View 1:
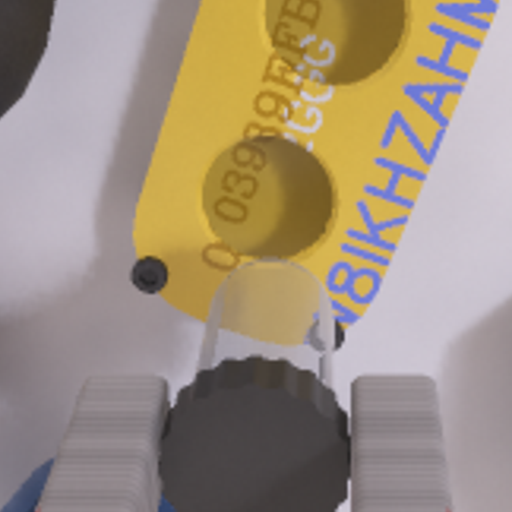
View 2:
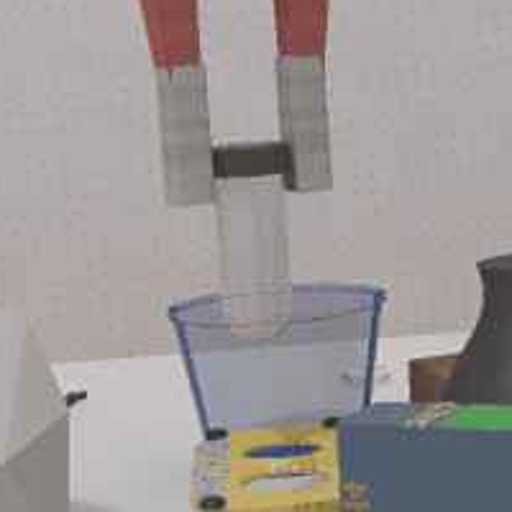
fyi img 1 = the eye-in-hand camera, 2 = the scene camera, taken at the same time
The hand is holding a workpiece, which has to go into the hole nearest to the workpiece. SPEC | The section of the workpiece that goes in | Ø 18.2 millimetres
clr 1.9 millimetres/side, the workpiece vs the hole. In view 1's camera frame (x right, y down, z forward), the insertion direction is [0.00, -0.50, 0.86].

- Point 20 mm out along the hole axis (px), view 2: (277, 371)
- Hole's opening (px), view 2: (283, 447)
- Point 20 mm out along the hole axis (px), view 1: (260, 247)
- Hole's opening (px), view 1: (267, 202)
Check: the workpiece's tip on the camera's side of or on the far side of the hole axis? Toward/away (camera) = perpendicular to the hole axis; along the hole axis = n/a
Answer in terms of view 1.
Far side
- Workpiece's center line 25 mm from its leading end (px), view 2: (253, 246)
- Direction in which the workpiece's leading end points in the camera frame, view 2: [0.07, 1.00, 0.05]
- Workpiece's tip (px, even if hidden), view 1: (274, 296)
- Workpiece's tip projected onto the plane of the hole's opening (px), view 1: (282, 229)
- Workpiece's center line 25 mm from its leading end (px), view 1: (265, 370)
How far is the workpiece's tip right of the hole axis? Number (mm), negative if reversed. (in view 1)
3.1
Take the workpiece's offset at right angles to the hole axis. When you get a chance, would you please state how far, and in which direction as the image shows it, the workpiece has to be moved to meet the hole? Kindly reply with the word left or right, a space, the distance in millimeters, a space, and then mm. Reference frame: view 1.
left 3.1 mm
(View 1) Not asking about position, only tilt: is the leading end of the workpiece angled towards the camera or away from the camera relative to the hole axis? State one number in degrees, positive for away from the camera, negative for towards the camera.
1
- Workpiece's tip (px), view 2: (260, 340)
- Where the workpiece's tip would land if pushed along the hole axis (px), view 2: (267, 445)
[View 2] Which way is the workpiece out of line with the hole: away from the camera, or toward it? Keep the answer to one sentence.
It is out of line away from the camera.
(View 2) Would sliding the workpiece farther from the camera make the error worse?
Yes
